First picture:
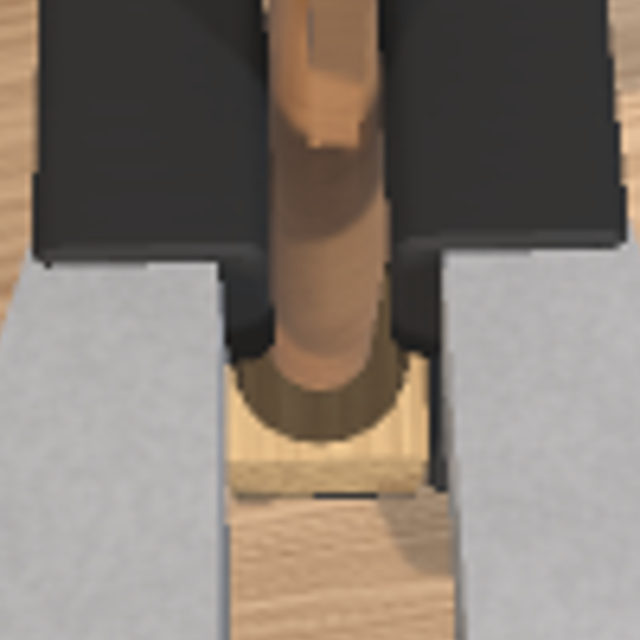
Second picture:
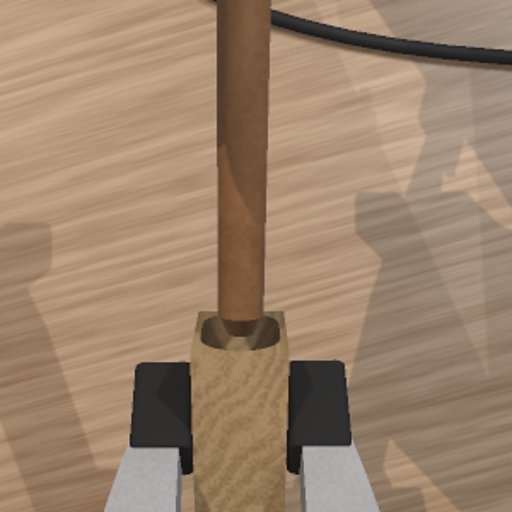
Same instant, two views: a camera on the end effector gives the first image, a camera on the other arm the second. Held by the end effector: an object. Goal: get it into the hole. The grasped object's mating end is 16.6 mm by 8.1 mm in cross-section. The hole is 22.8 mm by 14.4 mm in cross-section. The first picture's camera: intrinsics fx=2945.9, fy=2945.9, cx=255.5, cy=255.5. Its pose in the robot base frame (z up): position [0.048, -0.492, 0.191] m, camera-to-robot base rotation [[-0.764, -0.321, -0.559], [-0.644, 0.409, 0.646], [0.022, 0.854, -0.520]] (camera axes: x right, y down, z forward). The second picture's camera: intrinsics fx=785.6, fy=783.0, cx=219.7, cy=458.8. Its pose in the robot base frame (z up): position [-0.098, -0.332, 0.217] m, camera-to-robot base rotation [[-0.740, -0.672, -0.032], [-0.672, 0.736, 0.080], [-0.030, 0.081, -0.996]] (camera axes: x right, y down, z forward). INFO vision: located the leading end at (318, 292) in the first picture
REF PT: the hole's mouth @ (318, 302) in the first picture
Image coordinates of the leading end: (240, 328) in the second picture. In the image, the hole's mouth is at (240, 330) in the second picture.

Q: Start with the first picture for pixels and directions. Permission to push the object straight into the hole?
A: Yes. It's lined up and straight, so guide it straight in.
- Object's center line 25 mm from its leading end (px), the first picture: (319, 243)
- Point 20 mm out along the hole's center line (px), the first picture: (317, 264)
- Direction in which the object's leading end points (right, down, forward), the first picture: [0.02, 0.15, 0.99]
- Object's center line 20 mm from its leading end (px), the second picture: (241, 216)
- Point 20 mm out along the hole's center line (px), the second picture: (240, 218)
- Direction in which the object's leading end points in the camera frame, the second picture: [0.00, 0.89, 0.46]
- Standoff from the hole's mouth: 0 mm
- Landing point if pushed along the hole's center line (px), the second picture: (240, 329)
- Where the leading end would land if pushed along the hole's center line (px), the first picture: (318, 293)
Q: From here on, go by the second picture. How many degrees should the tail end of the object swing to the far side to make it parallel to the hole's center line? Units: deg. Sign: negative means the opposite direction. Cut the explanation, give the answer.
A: 0
